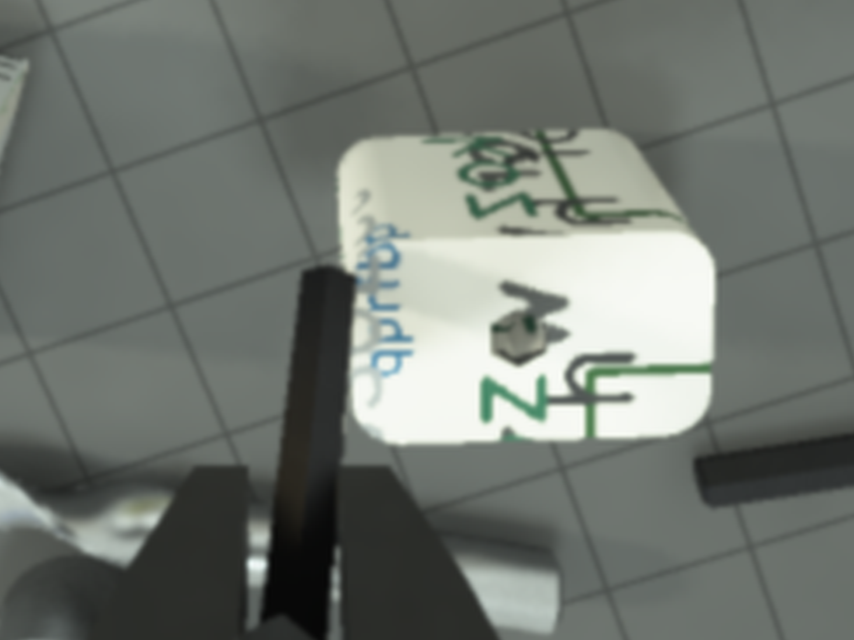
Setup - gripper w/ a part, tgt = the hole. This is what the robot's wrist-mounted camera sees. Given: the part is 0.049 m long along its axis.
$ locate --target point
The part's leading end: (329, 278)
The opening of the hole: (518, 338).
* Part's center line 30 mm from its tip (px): (302, 548)
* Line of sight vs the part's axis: 57 degrees
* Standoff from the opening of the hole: 3 mm
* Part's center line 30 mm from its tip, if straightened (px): (341, 449)
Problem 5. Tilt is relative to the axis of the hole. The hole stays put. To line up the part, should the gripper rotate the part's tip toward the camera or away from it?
Rotate the tip 25° away from the camera.
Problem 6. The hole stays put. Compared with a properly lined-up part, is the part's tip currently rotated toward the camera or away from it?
The tip is rotated 25° toward the camera.
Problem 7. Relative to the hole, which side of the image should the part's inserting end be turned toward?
Left
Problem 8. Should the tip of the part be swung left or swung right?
It should be swung left.
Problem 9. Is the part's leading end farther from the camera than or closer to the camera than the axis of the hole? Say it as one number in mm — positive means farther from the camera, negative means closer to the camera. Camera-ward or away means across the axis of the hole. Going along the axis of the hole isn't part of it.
-14
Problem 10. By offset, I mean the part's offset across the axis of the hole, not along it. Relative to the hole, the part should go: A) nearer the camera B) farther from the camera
B
